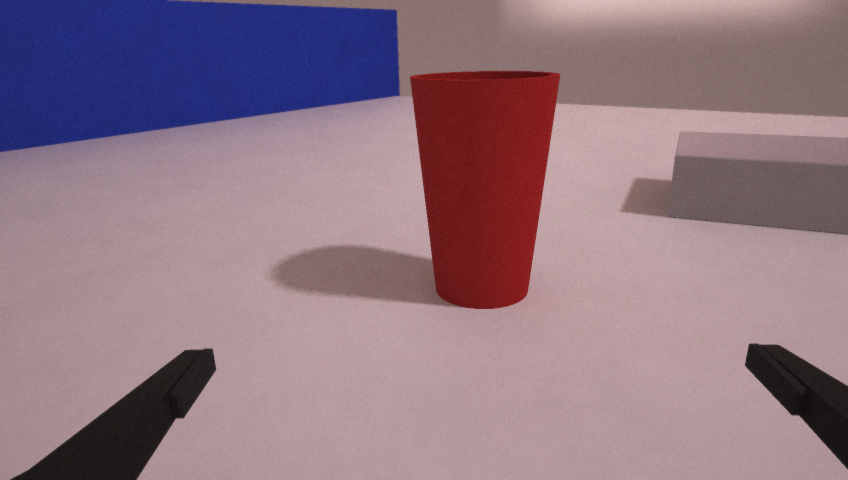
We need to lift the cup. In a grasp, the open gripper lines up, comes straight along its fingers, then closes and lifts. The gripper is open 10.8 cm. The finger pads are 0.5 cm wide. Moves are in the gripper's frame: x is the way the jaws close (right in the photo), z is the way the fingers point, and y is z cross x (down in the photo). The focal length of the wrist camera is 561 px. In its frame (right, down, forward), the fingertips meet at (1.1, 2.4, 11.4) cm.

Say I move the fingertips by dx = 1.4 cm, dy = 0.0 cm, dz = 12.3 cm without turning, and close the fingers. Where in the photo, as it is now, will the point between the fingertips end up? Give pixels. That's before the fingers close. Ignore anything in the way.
(490, 195)

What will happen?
A finger catches its edge, and pushes it aside.
